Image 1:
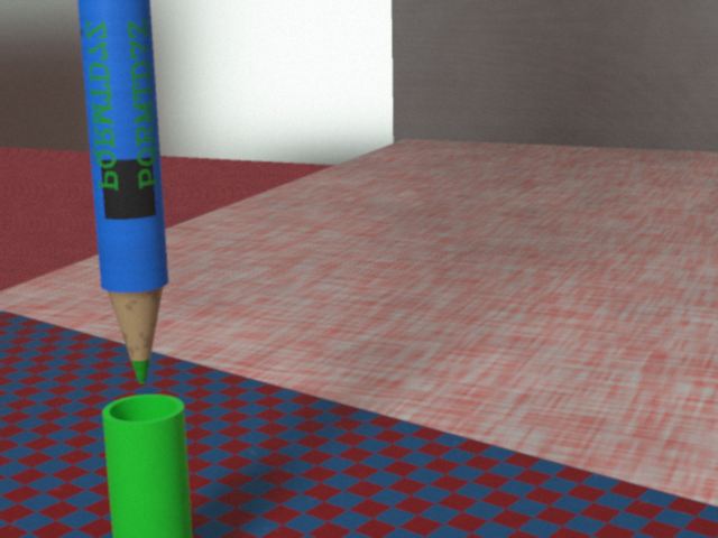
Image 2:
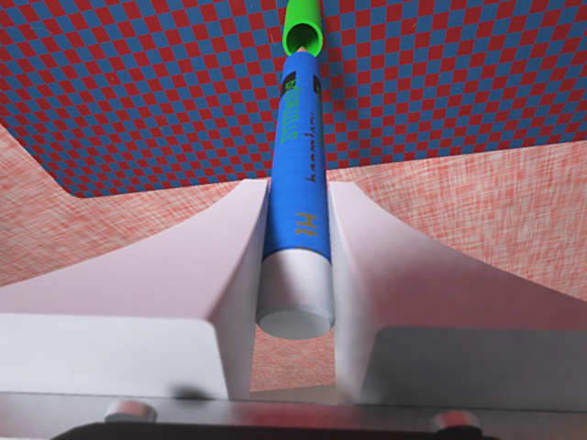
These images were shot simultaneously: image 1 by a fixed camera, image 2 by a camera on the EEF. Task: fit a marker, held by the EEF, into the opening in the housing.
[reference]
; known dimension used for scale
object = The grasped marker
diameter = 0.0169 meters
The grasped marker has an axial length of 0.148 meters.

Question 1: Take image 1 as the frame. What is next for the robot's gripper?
It's lined up and straight, so slide it straight in.
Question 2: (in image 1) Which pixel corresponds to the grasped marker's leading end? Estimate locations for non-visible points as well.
(142, 382)
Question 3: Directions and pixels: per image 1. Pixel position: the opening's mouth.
(143, 408)
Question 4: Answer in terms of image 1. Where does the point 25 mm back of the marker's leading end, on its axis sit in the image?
(135, 289)
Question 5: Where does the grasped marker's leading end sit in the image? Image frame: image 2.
(302, 47)
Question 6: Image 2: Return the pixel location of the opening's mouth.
(302, 41)
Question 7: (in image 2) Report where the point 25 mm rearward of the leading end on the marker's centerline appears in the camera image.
(301, 69)
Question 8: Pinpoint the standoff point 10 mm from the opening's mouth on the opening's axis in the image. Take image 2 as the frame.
(302, 49)
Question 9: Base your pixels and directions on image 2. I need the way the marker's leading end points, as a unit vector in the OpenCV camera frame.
[0.03, -0.75, 0.66]
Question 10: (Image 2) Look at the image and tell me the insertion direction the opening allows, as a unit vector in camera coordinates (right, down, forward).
[0.03, -0.75, 0.66]
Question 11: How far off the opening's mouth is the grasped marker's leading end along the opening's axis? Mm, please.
7.4 mm
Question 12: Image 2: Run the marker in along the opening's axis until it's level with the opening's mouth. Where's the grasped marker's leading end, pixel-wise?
(302, 42)
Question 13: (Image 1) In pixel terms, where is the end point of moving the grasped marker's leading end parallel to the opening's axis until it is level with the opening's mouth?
(144, 408)
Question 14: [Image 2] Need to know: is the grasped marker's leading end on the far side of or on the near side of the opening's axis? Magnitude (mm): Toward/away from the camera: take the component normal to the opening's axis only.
0.2 mm to the far side
